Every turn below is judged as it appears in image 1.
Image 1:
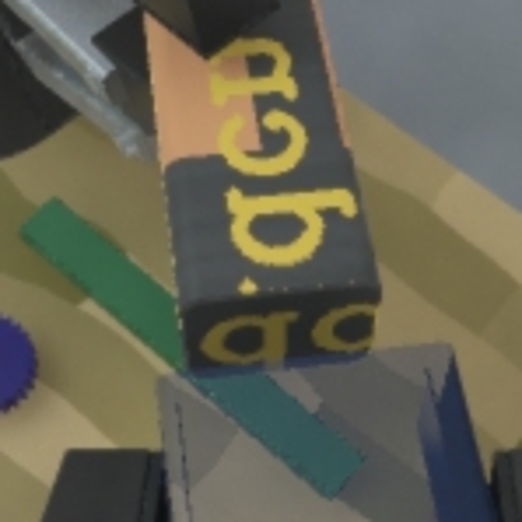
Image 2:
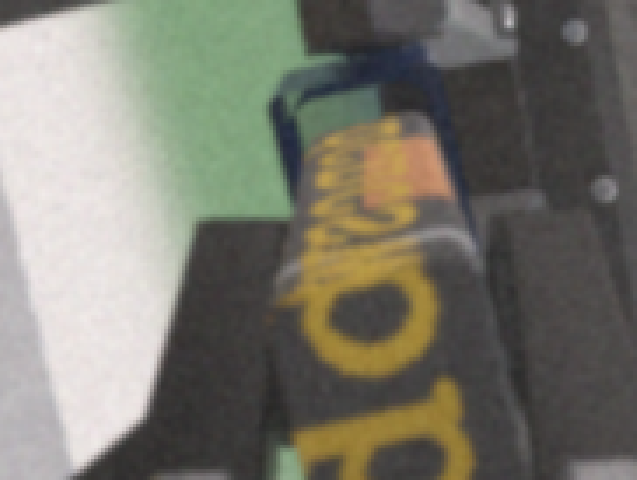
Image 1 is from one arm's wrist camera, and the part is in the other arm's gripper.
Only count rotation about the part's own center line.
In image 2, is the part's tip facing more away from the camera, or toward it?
Away
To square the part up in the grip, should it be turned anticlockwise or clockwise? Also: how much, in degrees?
12° anticlockwise
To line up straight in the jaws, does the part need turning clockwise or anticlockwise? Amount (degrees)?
12° anticlockwise
